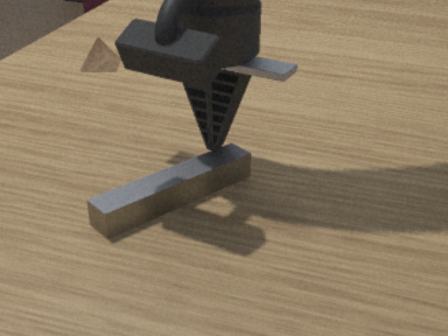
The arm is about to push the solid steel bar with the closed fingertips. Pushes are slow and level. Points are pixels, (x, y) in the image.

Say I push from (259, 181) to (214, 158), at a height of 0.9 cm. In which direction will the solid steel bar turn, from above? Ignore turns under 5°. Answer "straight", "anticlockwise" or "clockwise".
anticlockwise
